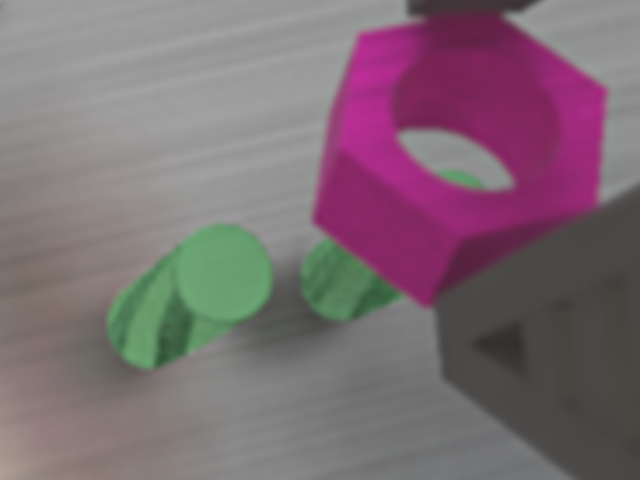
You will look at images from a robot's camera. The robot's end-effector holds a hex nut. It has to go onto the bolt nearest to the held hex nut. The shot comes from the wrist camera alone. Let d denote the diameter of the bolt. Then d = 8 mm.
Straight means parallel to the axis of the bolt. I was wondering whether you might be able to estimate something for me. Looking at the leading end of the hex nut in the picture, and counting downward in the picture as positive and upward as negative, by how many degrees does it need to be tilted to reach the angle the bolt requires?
-24°
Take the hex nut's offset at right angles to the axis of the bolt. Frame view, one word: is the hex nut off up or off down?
down
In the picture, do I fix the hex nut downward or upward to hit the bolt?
Fix it upward in the picture.
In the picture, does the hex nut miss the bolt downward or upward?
It misses downward in the picture.
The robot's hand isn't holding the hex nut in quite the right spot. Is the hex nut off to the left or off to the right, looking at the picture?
It's off to the right.
